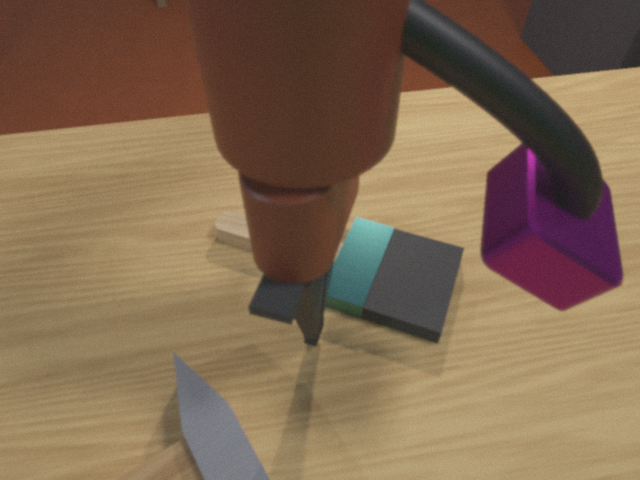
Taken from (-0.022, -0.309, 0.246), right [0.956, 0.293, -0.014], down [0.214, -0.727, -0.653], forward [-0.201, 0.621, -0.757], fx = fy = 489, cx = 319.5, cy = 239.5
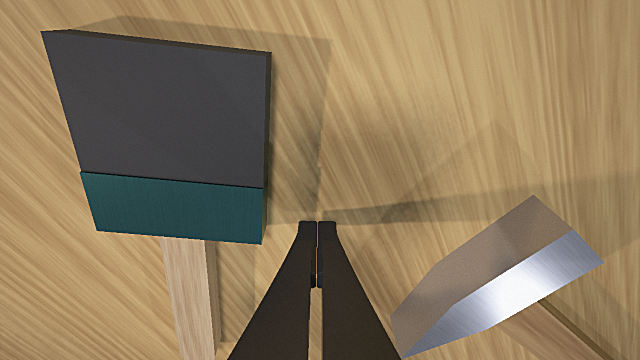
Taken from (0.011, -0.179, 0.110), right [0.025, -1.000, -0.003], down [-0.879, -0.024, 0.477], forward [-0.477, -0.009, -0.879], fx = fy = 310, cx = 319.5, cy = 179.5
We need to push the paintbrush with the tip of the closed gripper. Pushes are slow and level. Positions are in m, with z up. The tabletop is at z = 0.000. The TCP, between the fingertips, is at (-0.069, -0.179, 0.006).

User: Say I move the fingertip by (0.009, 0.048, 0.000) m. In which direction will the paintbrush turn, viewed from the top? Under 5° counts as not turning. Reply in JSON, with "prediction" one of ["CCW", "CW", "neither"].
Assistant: {"prediction": "neither"}

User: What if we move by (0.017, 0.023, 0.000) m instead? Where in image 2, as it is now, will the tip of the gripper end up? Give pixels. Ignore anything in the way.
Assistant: (260, 191)

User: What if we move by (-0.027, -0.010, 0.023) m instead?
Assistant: (339, 318)

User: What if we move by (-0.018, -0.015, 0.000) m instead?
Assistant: (349, 260)
